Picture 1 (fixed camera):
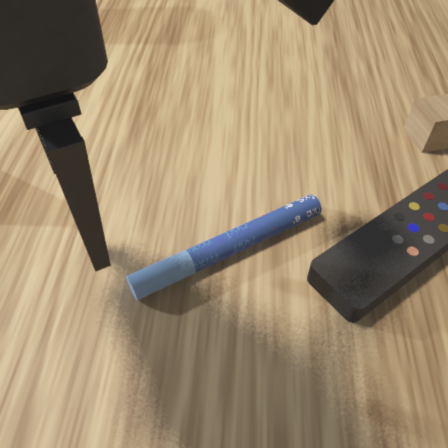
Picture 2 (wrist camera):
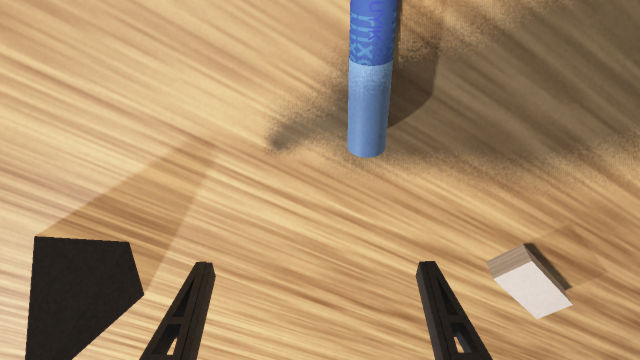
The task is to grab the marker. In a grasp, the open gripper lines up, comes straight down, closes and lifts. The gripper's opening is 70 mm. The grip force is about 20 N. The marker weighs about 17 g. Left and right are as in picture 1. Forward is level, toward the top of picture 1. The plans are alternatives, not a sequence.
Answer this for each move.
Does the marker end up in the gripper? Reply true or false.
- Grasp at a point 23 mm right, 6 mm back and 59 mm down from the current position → true
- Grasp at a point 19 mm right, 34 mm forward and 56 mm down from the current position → false
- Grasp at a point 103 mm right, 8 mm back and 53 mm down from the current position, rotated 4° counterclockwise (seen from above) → false
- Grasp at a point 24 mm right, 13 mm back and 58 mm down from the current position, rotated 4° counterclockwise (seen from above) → true
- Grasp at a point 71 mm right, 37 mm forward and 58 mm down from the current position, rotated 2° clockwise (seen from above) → true
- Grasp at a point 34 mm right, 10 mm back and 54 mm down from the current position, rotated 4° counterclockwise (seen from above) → true
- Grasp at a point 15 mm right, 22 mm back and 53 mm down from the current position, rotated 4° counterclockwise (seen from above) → false
